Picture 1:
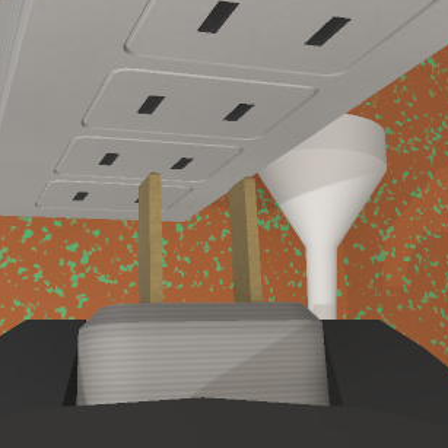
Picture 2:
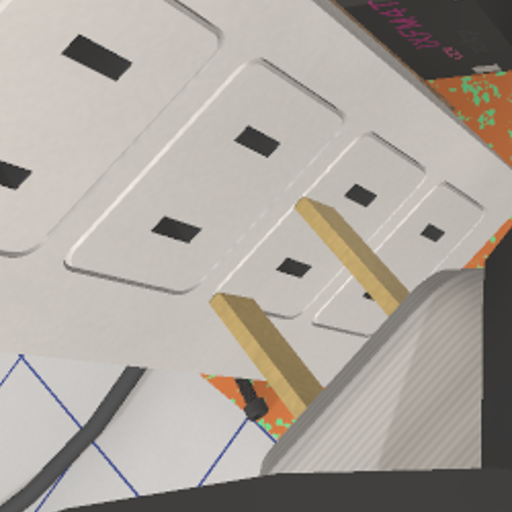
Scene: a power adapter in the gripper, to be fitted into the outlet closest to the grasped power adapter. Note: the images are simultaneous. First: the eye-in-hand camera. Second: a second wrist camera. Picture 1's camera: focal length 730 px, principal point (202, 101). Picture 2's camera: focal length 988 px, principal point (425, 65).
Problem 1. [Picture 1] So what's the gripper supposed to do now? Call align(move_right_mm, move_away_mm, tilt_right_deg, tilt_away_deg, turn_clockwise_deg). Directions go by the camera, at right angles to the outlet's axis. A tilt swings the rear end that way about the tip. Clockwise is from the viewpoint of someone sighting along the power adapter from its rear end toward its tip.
align(0.2, -0.2, 0, 0, 2)
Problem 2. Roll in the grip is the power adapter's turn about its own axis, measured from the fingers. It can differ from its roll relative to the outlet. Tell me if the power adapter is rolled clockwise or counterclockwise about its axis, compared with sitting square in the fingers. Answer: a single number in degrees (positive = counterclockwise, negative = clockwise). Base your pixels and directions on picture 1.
-17
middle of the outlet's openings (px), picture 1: (195, 109)
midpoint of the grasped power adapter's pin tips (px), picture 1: (196, 180)
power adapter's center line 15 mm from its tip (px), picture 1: (200, 296)
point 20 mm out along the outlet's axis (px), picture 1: (200, 256)
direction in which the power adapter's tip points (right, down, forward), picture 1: [-0.04, -0.93, 0.36]
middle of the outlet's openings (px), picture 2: (217, 186)
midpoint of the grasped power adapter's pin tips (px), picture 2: (271, 252)
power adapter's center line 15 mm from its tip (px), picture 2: (361, 361)
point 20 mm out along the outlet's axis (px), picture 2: (329, 321)
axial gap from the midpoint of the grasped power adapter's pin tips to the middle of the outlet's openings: 10.0 mm
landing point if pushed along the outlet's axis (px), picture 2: (217, 187)
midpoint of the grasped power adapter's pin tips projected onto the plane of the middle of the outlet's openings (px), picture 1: (193, 109)
